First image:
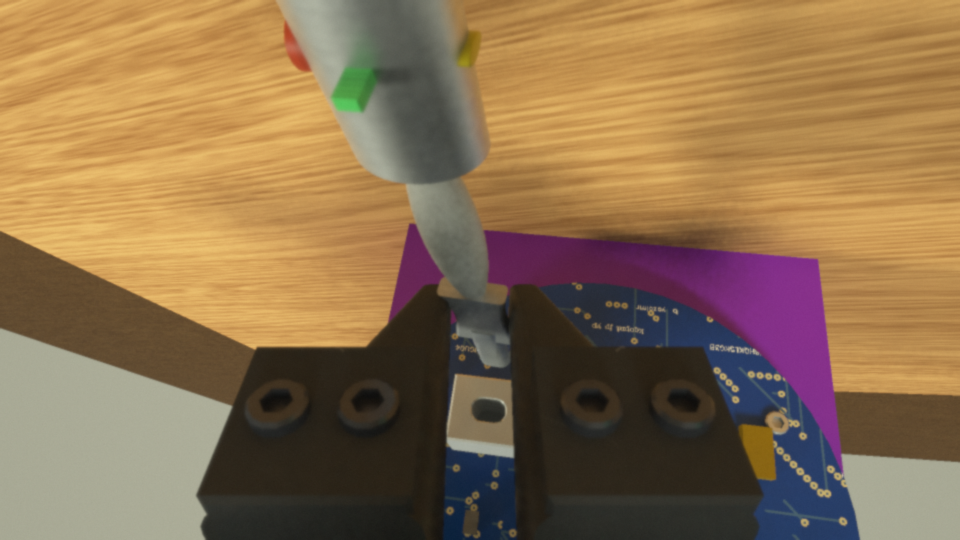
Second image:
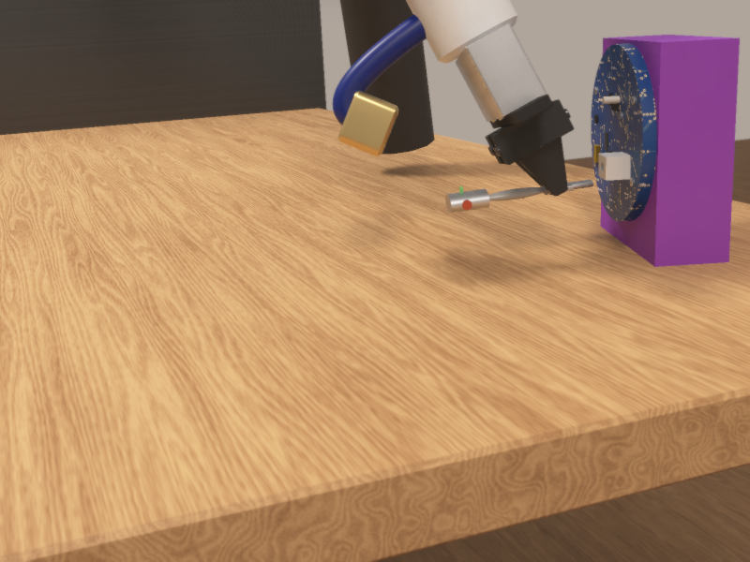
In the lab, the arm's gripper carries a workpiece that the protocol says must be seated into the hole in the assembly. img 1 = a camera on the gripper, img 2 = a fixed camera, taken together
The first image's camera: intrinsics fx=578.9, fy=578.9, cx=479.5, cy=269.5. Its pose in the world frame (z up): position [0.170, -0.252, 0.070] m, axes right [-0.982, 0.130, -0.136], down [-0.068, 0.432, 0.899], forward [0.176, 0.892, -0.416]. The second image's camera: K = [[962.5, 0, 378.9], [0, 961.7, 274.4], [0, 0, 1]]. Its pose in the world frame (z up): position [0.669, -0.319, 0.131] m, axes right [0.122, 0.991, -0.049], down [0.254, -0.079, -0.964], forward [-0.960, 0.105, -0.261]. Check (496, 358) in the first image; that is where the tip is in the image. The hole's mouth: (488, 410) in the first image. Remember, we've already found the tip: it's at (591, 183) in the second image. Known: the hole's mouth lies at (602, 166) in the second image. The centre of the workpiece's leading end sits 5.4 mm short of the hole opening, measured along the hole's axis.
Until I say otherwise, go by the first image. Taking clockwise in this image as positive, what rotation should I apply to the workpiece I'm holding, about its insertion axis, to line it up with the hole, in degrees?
-5°
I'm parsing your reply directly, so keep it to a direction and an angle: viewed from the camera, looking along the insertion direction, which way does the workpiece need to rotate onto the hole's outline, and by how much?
counterclockwise 5°
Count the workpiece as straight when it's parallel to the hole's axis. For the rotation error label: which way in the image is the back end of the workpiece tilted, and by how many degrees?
Left, 5°
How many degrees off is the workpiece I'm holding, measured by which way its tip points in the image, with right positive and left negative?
5°
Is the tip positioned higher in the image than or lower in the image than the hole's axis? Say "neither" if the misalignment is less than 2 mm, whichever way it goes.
higher
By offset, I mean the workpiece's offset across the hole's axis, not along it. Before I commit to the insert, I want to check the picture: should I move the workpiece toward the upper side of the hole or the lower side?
Move it toward the lower side in the picture.
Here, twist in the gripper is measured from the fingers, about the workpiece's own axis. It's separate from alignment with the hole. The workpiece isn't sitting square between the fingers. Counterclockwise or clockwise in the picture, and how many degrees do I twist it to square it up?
Counterclockwise, 14°
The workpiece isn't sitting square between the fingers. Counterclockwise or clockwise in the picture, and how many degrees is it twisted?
Clockwise, 14°
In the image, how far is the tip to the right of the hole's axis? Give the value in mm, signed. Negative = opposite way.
1.7
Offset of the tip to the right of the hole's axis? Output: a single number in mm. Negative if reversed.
1.7
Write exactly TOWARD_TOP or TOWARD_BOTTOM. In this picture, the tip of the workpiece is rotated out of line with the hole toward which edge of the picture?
TOWARD_BOTTOM
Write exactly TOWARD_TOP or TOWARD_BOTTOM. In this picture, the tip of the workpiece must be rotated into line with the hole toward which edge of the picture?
TOWARD_TOP
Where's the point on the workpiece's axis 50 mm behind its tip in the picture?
(436, 189)
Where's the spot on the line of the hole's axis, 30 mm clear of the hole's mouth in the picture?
(476, 364)
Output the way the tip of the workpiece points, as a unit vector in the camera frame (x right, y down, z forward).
[0.15, 0.49, 0.86]
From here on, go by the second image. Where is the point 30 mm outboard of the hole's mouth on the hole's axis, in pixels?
(545, 170)
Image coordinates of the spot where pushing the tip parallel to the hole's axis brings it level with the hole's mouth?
(601, 182)
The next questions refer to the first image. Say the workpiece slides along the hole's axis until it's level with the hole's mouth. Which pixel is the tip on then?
(497, 366)
